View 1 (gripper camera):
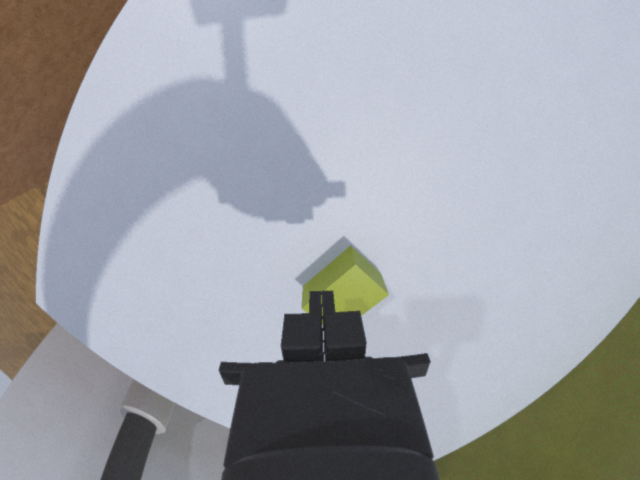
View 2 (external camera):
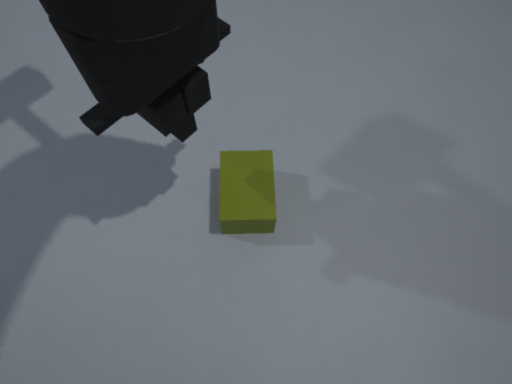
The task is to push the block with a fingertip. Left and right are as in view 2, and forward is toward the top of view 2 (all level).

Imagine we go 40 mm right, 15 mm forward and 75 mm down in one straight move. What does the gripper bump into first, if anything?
The block
